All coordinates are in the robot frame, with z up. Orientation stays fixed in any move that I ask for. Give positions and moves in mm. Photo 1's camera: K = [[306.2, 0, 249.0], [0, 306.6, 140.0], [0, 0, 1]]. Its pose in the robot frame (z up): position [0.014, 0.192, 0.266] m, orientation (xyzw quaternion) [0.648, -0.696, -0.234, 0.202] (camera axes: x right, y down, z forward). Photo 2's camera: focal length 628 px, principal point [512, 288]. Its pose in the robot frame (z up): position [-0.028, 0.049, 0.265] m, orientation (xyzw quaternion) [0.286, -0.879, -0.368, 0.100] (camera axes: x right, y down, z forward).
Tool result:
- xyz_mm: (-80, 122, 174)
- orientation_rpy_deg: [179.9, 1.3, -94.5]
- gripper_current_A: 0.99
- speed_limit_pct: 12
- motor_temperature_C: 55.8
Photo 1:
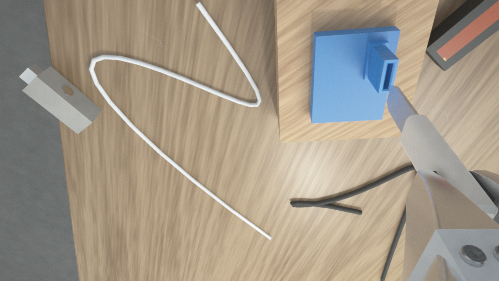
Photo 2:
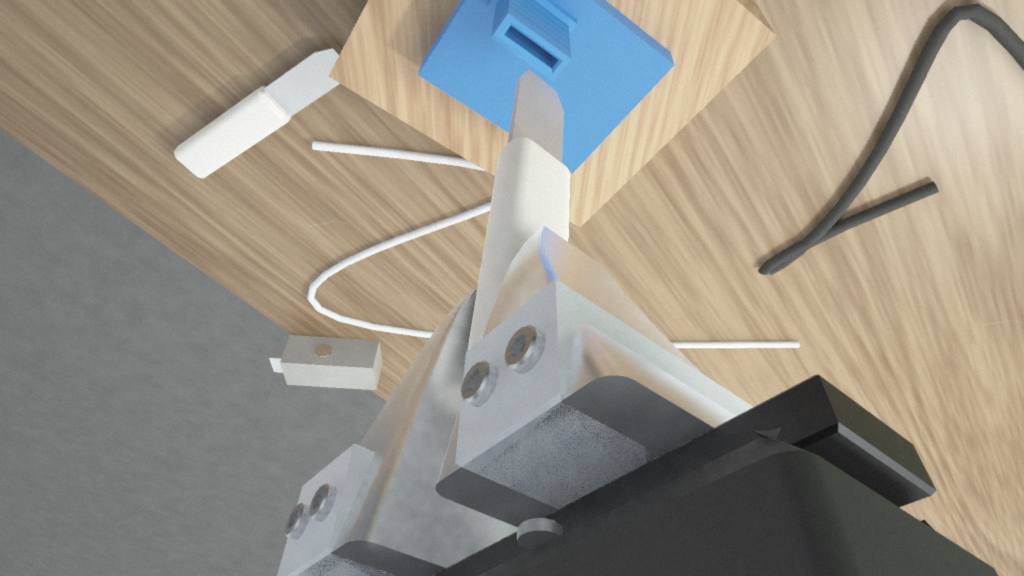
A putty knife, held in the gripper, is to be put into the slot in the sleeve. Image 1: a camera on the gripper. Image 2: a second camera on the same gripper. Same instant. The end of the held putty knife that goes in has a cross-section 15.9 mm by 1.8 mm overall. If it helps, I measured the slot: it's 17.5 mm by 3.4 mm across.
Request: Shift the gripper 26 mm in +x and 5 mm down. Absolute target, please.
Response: (-54, 122, 169)
